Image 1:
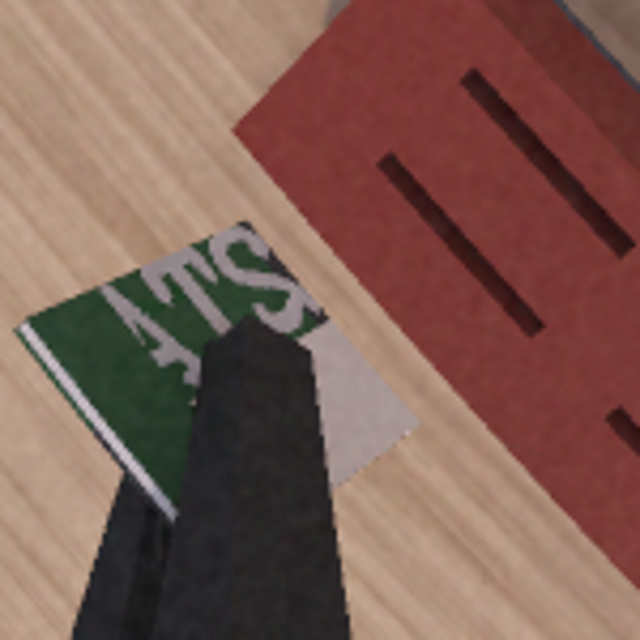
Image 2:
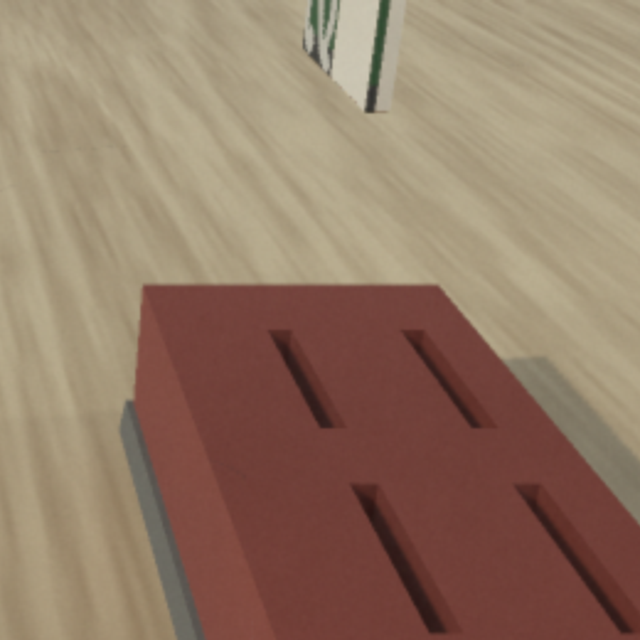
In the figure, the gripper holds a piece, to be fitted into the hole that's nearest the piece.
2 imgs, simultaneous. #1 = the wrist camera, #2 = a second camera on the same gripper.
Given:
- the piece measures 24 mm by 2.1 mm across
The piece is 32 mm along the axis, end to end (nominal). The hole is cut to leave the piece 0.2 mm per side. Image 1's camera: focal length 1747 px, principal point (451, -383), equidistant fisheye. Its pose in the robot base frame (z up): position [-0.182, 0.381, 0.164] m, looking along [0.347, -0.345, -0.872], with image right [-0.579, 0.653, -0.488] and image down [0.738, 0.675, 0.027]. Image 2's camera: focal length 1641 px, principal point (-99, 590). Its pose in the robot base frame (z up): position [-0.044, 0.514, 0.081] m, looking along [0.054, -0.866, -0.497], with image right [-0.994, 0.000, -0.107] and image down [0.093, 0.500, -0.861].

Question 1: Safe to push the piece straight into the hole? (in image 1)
Yes. It's lined up and straight, so push it straight in.
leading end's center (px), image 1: (326, 327)
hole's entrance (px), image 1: (459, 244)
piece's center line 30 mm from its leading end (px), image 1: (131, 441)
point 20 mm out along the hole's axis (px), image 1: (368, 301)
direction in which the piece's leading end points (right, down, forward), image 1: [0.42, 0.05, 0.90]
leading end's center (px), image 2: (342, 79)
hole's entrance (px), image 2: (304, 375)
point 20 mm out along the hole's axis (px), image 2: (331, 169)
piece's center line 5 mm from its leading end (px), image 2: (350, 20)
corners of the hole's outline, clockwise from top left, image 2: (267, 330), (291, 330), (347, 428), (319, 428)
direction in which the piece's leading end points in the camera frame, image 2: [0.00, 0.87, 0.50]
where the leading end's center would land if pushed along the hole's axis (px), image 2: (303, 375)
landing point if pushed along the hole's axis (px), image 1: (459, 245)
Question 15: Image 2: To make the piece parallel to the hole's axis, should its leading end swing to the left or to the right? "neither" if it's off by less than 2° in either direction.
neither
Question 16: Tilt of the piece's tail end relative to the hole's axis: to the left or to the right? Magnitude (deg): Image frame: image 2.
0°
